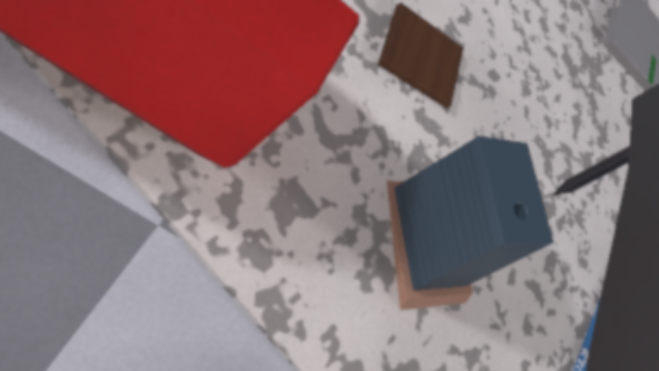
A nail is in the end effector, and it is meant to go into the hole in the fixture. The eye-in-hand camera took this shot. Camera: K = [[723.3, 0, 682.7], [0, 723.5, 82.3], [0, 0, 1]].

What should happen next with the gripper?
It's lined up and straight, so guide it straight in.
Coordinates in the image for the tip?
[553, 194]
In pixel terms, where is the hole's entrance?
[520, 211]
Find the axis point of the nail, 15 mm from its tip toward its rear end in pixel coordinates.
[605, 166]
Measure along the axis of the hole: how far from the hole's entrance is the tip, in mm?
10 mm
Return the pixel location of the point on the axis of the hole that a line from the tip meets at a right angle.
[552, 194]
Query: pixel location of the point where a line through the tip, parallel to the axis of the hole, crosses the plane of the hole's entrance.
[521, 211]
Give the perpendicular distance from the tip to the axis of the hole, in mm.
0 mm
